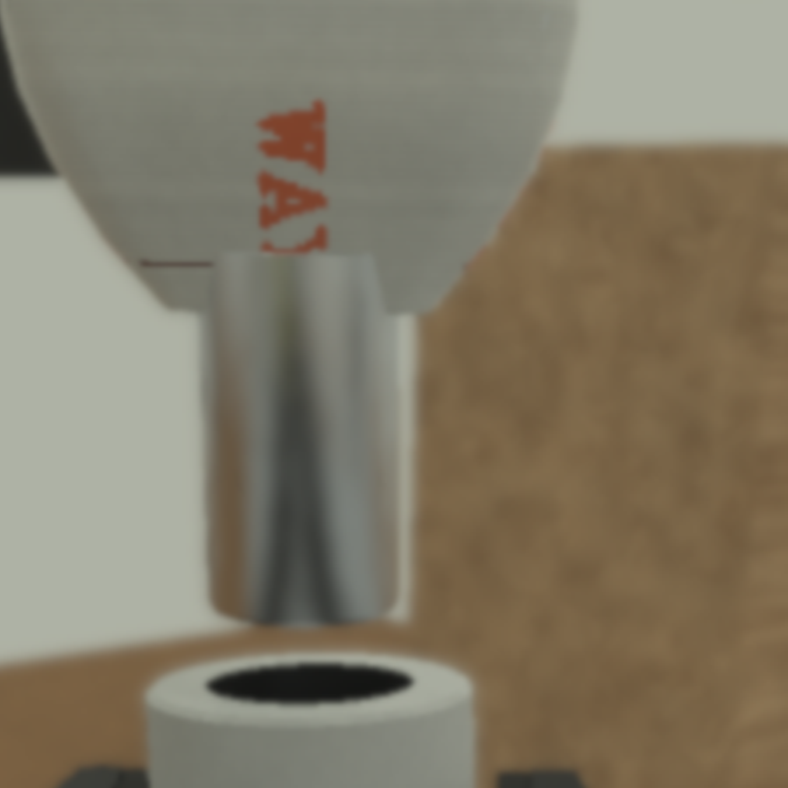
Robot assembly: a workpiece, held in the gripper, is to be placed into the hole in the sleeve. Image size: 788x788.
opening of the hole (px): (310, 682)
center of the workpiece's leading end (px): (304, 605)
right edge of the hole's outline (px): (414, 680)
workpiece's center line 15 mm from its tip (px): (298, 320)
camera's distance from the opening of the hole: 11.0 cm
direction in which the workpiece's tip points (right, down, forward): [-0.02, 0.94, 0.34]
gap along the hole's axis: 0.005 m
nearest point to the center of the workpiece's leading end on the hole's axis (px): (307, 593)
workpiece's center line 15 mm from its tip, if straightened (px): (294, 319)
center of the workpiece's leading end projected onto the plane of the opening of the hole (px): (307, 697)

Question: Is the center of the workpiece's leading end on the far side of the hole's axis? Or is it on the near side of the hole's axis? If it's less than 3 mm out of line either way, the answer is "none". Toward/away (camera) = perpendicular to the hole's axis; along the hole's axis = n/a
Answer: near side

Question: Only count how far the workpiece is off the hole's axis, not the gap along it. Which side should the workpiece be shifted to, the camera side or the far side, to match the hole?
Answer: The far side, 4 mm.

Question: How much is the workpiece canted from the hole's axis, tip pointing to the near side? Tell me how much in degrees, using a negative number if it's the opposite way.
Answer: -3.9
